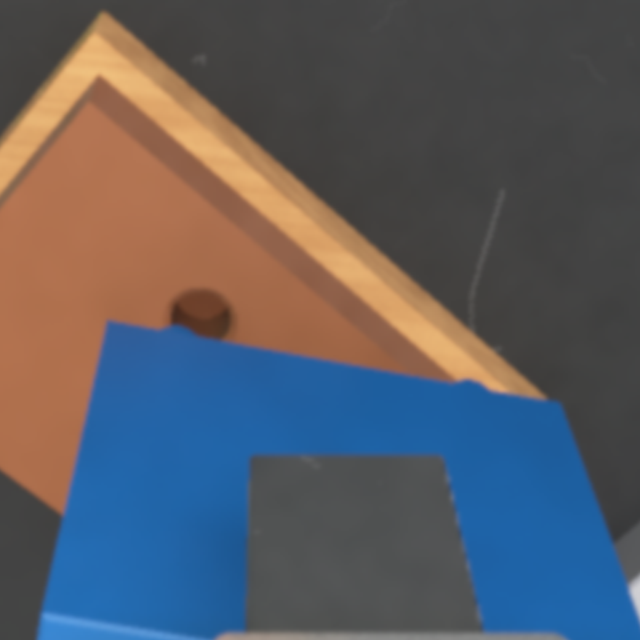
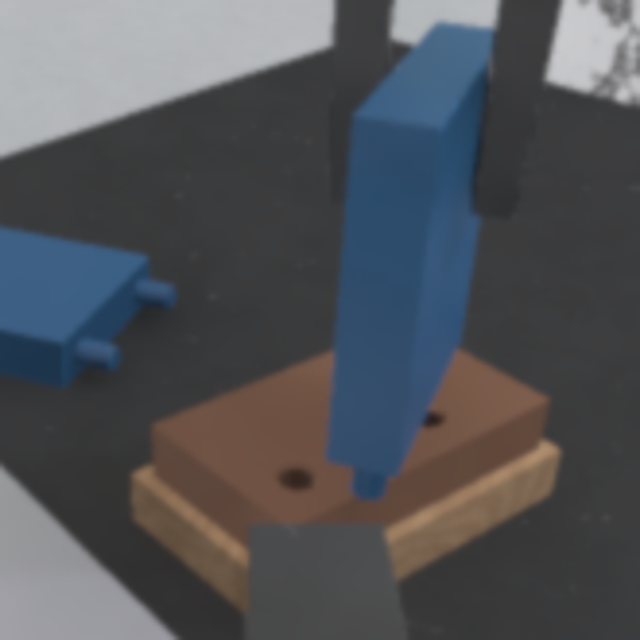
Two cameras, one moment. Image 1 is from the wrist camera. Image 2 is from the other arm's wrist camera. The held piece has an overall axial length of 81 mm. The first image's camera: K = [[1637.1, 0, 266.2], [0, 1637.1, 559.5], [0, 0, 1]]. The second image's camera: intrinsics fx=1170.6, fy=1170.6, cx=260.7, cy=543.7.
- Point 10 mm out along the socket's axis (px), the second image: (367, 407)
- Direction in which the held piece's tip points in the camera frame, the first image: [0.00, -0.50, 0.87]
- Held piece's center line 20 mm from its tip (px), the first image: (326, 441)
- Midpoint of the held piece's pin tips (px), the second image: (392, 442)
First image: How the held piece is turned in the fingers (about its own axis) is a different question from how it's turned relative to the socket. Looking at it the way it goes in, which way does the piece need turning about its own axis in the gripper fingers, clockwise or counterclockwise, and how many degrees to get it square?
11° counterclockwise
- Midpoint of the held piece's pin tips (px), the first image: (321, 376)
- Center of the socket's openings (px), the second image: (363, 445)
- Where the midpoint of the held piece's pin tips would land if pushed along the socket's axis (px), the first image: (321, 368)
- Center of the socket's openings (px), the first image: (310, 412)
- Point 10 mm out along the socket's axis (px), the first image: (312, 444)
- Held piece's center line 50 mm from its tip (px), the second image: (418, 232)
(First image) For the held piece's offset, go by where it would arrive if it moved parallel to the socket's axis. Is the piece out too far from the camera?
No
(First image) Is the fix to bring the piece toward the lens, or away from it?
Away from the lens, 6 mm.
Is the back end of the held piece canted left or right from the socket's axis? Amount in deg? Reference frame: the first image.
0 degrees
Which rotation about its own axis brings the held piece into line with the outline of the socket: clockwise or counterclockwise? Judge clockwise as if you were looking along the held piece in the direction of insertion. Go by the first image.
Clockwise
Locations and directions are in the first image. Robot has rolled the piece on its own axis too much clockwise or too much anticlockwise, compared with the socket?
anticlockwise
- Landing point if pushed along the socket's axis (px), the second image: (391, 451)
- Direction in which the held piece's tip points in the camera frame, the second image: [-0.03, 0.77, 0.63]
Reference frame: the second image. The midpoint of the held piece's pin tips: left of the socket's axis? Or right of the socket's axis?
Right
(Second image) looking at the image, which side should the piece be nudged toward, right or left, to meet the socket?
left
